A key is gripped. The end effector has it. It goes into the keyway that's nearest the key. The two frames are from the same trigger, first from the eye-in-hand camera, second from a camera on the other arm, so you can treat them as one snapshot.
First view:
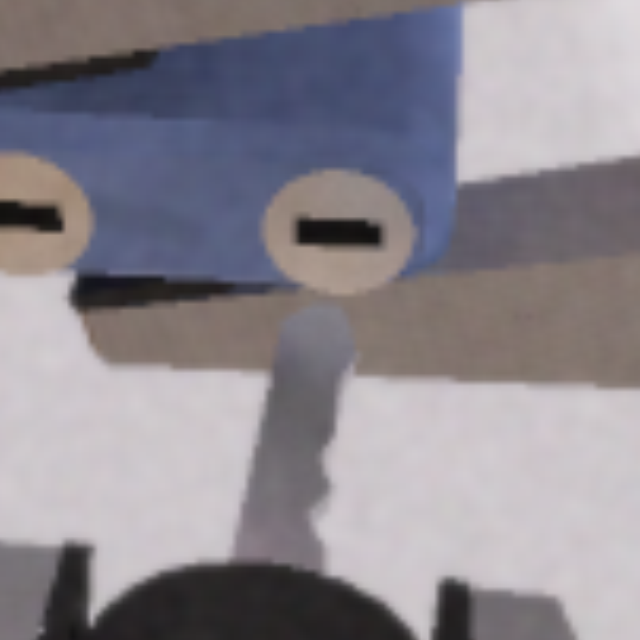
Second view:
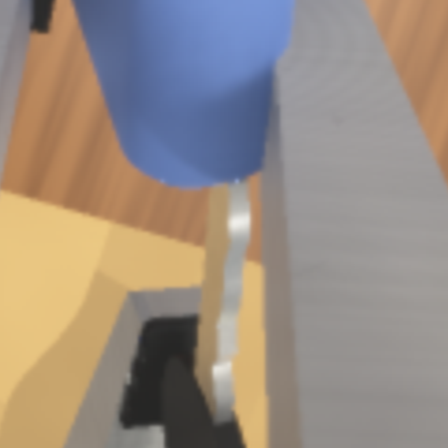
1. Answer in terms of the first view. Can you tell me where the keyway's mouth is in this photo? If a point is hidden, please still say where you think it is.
(338, 233)
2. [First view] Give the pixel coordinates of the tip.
(328, 315)
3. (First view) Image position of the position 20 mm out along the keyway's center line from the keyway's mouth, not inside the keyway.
(321, 369)
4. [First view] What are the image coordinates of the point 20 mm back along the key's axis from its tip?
(299, 462)
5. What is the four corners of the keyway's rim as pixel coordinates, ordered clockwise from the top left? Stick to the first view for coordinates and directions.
(293, 216), (384, 221), (383, 249), (293, 244)
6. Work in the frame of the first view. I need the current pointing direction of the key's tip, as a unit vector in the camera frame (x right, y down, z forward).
[0.11, -0.59, 0.80]
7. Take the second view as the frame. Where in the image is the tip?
(234, 176)
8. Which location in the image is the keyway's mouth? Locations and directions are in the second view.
(199, 137)
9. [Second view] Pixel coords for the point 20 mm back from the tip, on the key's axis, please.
(222, 310)
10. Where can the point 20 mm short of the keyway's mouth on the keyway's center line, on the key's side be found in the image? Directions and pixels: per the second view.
(188, 282)
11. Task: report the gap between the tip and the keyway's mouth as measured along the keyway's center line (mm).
6.2
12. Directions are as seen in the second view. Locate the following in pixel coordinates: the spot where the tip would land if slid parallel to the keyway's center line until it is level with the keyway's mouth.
(238, 129)
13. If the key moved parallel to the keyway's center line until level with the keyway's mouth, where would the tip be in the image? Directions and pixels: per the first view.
(333, 274)
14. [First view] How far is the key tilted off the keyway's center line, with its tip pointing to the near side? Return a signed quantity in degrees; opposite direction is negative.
1
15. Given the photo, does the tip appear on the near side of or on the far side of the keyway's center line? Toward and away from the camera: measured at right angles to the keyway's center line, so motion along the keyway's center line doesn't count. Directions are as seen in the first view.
Far side
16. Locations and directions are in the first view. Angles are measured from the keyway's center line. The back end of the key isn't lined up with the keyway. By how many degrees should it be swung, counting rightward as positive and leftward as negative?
+2°
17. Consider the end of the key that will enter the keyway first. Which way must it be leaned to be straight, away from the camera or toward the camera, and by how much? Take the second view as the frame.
Away from the camera, 2°
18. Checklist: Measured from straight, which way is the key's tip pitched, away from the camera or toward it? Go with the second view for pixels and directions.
The tip is pitched 2° toward the camera.
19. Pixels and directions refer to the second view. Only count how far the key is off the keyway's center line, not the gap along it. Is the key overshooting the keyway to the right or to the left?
right
